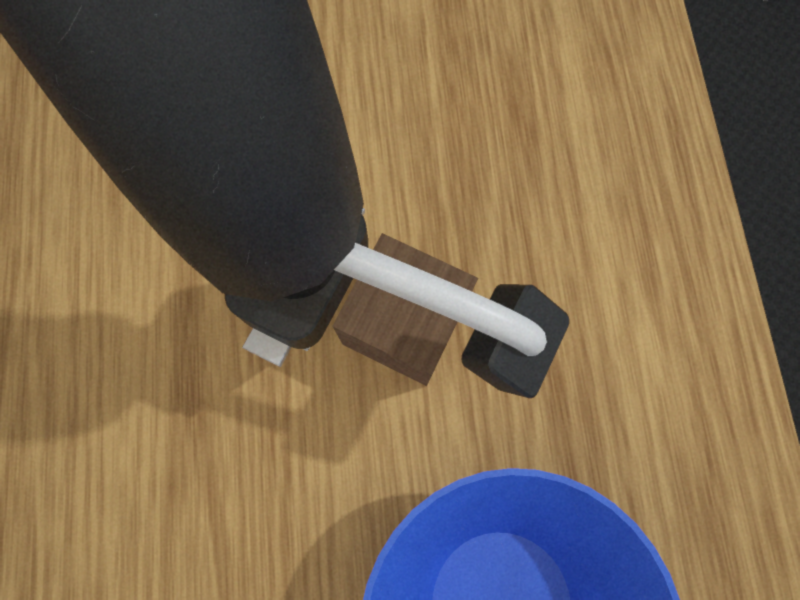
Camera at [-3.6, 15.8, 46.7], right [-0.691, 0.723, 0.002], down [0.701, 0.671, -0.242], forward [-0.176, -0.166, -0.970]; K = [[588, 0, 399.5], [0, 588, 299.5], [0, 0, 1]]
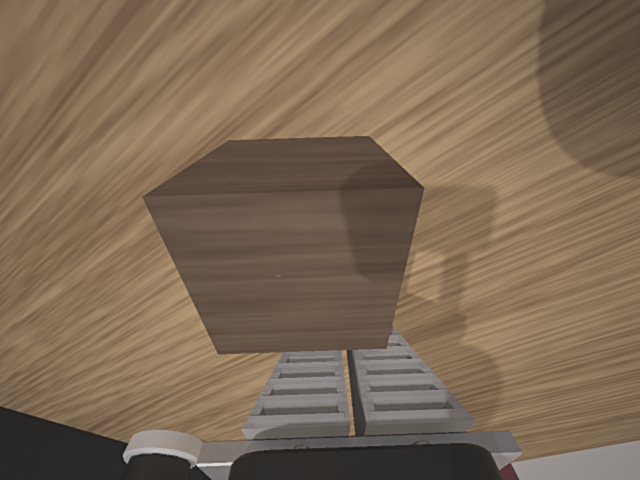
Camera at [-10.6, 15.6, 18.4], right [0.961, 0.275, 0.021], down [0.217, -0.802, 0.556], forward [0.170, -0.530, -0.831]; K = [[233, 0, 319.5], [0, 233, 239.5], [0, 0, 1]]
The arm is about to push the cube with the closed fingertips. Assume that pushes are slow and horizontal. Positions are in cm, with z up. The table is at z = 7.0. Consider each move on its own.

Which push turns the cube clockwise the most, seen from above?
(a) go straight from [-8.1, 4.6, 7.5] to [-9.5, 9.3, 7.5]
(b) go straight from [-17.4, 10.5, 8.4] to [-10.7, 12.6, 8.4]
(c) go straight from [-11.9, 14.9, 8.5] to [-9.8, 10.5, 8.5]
(b)

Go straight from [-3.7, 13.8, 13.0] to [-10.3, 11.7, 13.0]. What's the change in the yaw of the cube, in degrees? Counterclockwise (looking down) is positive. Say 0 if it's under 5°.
18

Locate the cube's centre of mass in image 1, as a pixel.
[405, 313]

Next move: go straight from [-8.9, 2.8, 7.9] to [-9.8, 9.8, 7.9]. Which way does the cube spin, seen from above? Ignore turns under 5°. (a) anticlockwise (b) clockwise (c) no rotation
c

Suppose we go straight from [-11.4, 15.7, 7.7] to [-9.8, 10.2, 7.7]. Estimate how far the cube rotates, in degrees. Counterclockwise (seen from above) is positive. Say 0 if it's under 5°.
0

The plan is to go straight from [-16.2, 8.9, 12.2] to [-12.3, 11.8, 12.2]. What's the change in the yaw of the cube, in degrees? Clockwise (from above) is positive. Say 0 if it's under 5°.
18

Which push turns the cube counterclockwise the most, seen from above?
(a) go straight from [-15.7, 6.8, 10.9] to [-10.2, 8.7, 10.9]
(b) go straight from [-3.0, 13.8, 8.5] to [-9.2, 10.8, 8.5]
(a)
